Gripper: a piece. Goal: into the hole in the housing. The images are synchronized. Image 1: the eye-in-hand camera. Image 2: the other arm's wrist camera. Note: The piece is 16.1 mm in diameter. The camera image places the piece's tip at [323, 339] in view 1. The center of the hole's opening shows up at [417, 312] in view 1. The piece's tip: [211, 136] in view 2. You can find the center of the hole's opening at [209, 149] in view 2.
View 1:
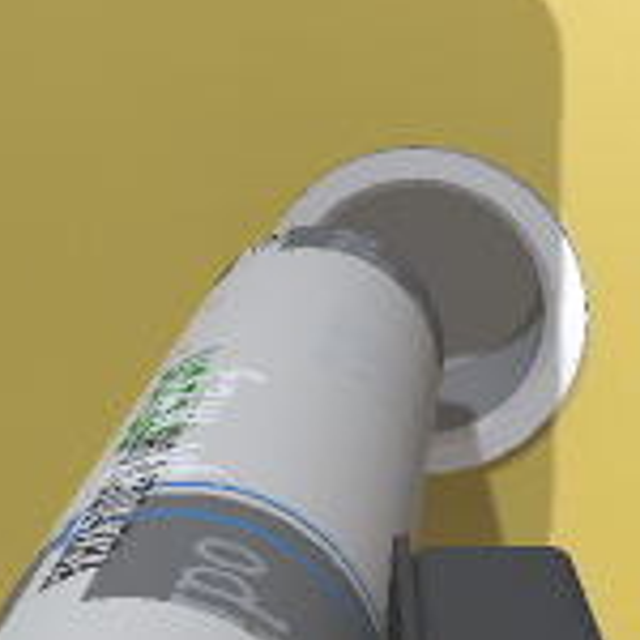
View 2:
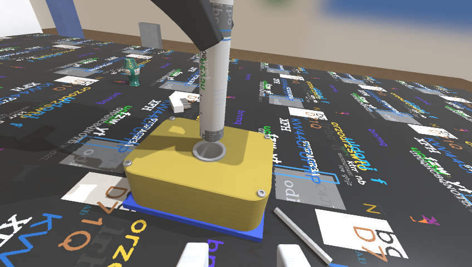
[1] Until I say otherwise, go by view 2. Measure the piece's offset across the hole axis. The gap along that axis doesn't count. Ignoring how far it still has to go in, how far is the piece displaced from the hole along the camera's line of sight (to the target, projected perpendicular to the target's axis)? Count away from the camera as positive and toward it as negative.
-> +6 mm
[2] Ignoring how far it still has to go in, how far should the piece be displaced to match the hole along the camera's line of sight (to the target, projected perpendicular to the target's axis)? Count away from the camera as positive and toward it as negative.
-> -6 mm
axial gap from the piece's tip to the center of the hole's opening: 6 mm
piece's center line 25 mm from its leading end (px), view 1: [285, 437]
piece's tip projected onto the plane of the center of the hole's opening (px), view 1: [331, 319]
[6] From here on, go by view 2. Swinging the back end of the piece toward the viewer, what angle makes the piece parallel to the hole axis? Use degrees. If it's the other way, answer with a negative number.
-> 0
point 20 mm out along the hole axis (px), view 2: [210, 124]
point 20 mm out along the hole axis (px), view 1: [402, 381]
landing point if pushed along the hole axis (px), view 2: [211, 144]
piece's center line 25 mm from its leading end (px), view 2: [212, 104]
